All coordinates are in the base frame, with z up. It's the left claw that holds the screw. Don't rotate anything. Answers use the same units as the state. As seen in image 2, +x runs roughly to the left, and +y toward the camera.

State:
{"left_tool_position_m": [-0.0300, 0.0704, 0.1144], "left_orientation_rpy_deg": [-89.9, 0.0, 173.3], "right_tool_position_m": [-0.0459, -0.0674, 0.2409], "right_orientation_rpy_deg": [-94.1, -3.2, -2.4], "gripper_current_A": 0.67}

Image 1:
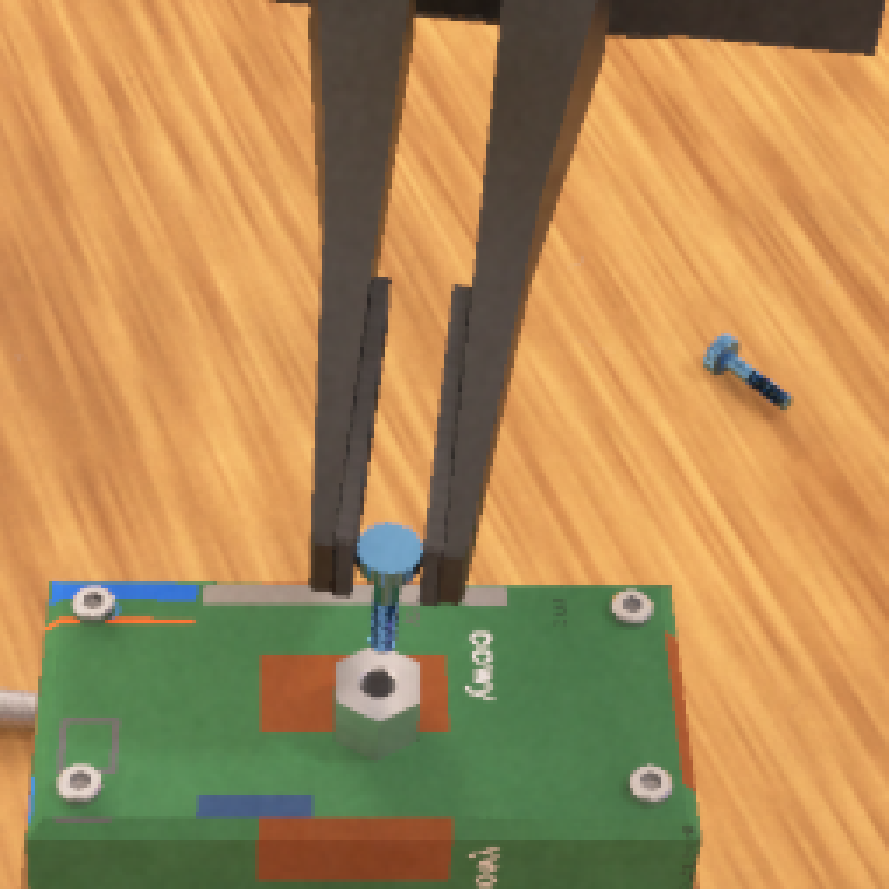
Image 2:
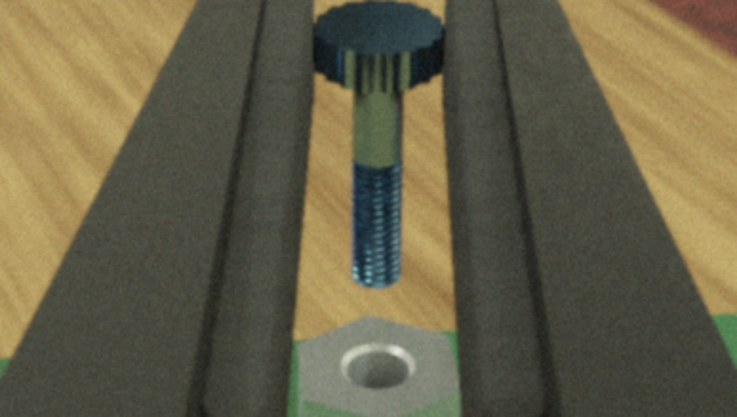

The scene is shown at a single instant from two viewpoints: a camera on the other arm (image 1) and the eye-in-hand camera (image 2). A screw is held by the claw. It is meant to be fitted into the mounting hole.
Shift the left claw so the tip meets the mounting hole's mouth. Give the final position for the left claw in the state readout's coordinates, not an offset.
[-0.0302, 0.0702, 0.1078]
